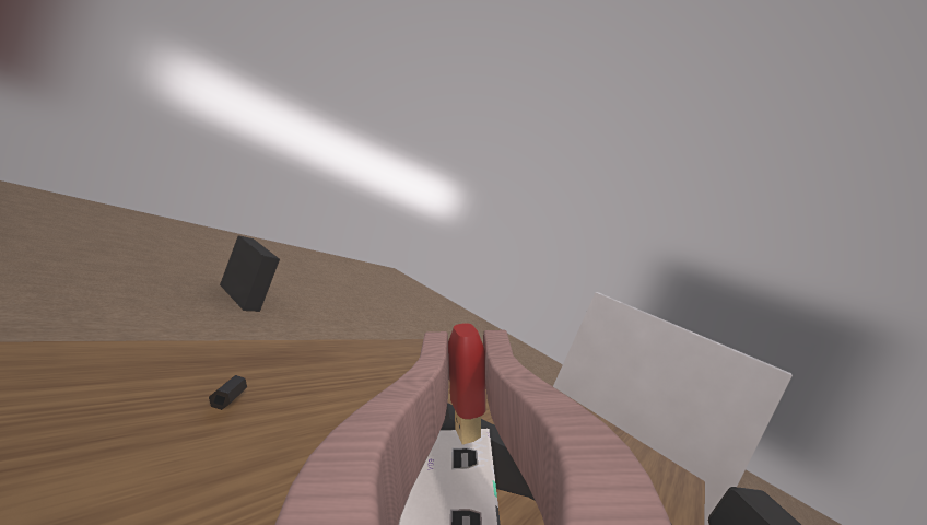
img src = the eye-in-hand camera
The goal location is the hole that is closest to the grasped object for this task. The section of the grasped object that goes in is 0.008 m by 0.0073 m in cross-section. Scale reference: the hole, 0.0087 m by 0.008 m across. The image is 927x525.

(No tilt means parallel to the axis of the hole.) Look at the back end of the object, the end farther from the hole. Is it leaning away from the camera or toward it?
Toward it
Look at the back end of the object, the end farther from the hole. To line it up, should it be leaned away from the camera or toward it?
Away
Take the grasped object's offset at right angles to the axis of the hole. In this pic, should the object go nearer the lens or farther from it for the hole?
Nearer
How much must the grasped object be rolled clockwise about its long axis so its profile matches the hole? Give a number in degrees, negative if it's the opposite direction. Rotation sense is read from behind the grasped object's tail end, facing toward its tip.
18
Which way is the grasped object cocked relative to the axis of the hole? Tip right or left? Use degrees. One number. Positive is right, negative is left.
-1
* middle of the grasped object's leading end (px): (468, 434)
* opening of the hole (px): (464, 457)
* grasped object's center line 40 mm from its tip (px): (465, 331)
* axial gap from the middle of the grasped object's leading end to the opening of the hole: 5.7 mm
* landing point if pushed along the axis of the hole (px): (469, 448)
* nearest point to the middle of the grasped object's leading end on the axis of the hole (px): (463, 443)
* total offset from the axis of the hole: 4.7 mm
